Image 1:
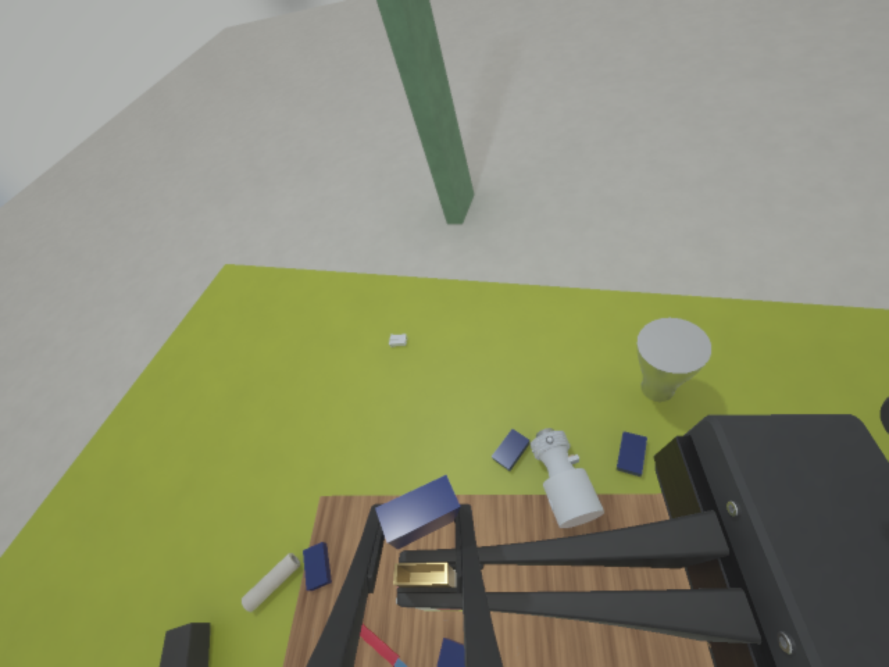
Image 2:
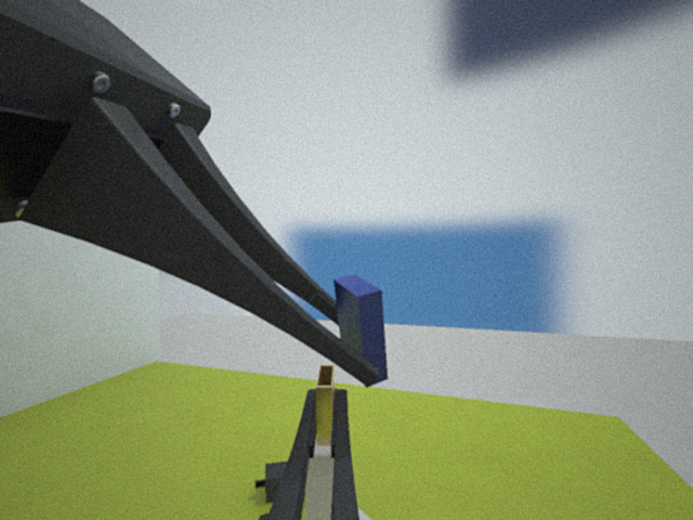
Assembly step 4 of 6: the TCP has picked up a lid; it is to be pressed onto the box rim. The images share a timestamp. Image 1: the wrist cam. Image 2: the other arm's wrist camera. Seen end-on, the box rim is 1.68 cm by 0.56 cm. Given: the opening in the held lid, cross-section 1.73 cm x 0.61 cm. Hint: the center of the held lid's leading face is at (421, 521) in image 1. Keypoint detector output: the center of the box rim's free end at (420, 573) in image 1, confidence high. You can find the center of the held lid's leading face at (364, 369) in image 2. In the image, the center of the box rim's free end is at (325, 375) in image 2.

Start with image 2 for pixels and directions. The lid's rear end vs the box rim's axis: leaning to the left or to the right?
left

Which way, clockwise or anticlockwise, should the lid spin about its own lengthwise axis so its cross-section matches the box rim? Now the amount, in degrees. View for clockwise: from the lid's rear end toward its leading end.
clockwise, 24 degrees

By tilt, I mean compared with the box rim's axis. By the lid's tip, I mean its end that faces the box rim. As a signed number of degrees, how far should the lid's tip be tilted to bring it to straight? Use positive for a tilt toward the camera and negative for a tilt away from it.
+8°

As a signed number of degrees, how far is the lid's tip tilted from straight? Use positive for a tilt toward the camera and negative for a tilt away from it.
-8°

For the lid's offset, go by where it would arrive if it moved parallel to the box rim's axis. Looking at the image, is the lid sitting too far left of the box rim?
No

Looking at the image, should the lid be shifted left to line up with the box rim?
Yes

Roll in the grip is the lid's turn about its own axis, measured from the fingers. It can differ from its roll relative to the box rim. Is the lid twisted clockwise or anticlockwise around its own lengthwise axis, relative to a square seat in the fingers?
anticlockwise

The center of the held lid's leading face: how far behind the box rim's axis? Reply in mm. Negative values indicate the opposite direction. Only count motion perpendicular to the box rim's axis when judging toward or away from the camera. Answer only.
-0.4
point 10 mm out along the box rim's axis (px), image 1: (414, 569)
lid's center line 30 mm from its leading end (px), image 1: (418, 509)
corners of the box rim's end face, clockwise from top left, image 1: (394, 563), (447, 562), (447, 583), (393, 584)
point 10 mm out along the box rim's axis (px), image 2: (325, 349)
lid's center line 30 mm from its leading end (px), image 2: (356, 294)
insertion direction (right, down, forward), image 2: [0.00, 0.99, 0.15]
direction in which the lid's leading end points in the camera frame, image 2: [0.10, 0.95, 0.29]
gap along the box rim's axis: 2.5 mm
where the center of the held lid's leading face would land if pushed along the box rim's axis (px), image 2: (364, 375)
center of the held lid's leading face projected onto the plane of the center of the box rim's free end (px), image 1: (422, 523)
